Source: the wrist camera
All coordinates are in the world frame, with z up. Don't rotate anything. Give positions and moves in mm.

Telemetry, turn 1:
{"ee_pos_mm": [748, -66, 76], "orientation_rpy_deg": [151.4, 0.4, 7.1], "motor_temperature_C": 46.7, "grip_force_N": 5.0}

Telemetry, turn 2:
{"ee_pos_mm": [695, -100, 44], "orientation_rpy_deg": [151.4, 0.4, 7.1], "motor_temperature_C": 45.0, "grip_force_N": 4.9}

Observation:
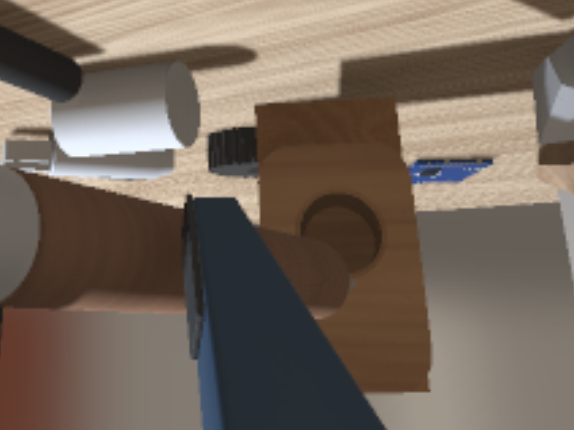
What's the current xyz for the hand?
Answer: [695, -100, 44]
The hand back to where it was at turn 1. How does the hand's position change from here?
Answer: [53, 34, 32]
